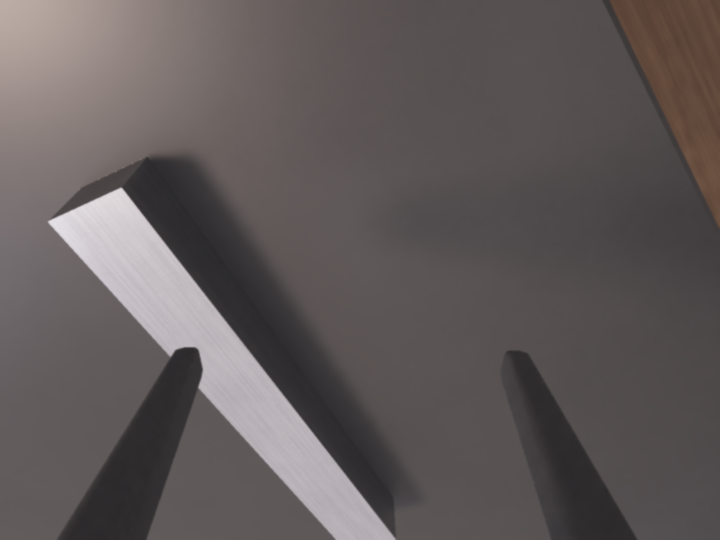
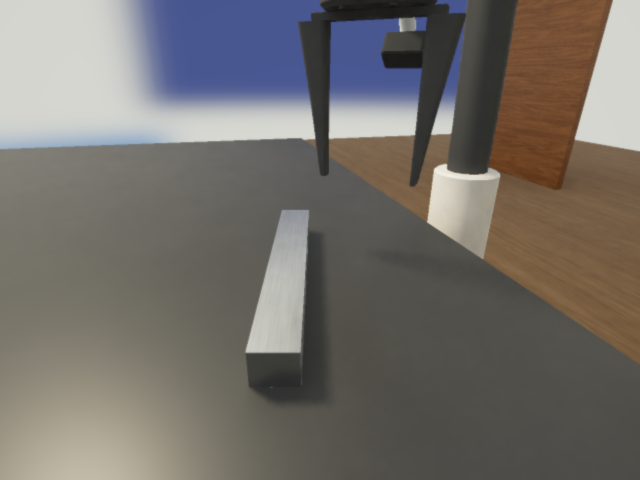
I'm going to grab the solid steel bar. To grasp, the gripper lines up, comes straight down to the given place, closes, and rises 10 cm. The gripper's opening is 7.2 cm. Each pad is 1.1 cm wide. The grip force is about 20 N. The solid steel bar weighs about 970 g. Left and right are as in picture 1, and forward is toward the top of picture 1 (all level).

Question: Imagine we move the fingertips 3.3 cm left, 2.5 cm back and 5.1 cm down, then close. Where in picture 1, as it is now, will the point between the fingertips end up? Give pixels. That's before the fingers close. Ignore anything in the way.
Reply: [259, 308]

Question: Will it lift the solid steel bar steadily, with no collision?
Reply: No.
